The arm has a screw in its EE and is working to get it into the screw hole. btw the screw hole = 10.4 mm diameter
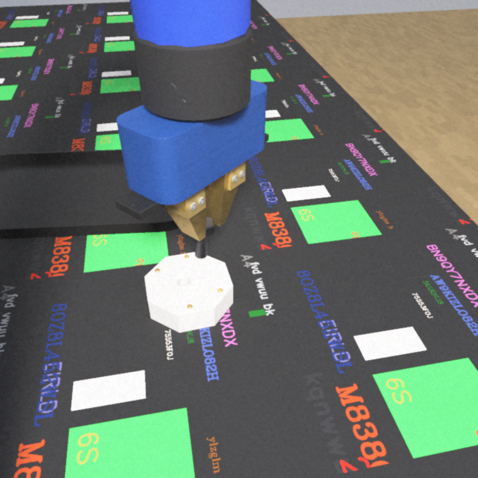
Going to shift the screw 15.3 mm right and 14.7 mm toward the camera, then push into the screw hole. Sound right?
Not yet. That move goes the wrong way. Swing the screw's upper end 6 degrees left, pivoting on its bottom. Shift the screw 15.3 mm left and 14.7 mm toward the camera. Then push it straight in.

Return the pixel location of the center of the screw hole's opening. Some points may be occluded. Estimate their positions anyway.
(183, 280)

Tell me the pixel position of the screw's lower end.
(200, 255)

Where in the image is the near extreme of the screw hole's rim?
(183, 285)

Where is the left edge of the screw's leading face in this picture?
(194, 255)

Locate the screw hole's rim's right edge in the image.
(190, 279)

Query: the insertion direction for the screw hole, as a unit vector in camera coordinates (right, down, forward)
[0.00, 0.77, 0.63]

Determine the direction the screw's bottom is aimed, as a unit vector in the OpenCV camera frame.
[-0.12, 0.77, 0.62]

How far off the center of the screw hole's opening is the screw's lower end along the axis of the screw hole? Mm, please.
11.5 mm

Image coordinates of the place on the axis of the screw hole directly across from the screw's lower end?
(182, 269)

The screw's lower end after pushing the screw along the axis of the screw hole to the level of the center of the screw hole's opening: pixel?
(201, 265)
